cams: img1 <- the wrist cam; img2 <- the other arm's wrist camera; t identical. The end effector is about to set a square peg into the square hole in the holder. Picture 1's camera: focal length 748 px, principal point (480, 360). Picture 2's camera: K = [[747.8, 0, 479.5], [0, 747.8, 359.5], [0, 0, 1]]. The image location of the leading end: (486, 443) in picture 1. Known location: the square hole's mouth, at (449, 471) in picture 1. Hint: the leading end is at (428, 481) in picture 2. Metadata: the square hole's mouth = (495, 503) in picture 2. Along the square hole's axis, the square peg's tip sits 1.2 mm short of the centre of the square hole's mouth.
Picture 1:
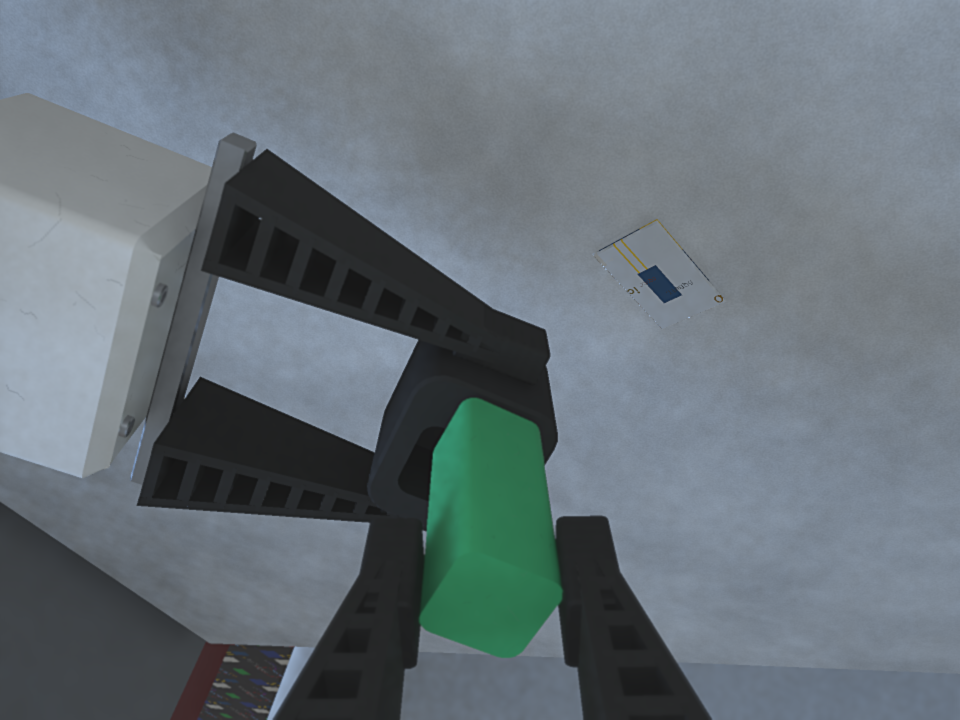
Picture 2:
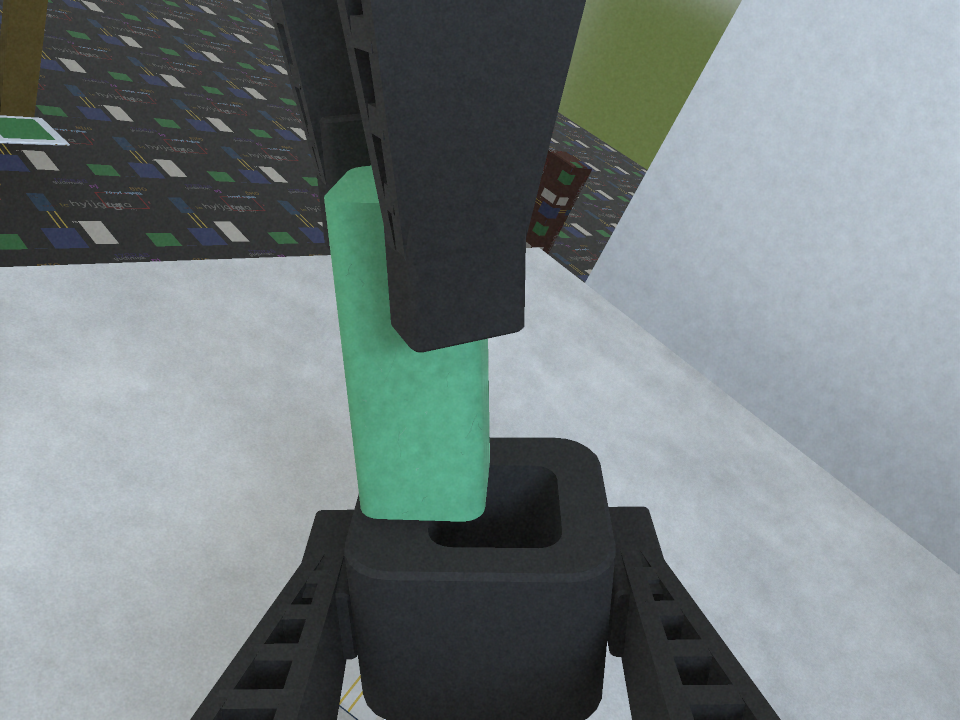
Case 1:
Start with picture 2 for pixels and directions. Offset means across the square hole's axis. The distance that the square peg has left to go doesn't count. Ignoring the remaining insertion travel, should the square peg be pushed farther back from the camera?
No.

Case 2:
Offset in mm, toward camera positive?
-4.9 mm

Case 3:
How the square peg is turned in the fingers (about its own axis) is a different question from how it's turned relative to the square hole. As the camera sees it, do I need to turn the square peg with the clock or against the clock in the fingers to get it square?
against

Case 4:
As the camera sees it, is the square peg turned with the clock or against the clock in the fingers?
with

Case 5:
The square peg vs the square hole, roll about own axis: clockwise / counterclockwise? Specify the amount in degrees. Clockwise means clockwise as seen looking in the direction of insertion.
Clockwise, 2°

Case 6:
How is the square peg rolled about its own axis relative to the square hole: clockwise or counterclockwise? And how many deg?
Clockwise, 2°
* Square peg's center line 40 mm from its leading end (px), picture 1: (489, 567)
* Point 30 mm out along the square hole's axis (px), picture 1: (443, 560)
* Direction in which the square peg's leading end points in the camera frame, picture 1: [-0.01, -0.46, 0.89]
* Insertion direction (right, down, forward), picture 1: [0.00, -0.46, 0.89]
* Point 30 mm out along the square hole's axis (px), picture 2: (494, 336)
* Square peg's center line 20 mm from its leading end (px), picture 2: (421, 375)
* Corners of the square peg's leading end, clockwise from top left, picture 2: (380, 446), (491, 448), (483, 522), (356, 518)
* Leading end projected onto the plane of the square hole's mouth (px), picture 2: (428, 487)
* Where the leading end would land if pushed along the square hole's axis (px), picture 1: (486, 441)

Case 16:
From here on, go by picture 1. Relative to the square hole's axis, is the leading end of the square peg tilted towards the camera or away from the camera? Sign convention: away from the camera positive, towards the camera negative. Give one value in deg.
0
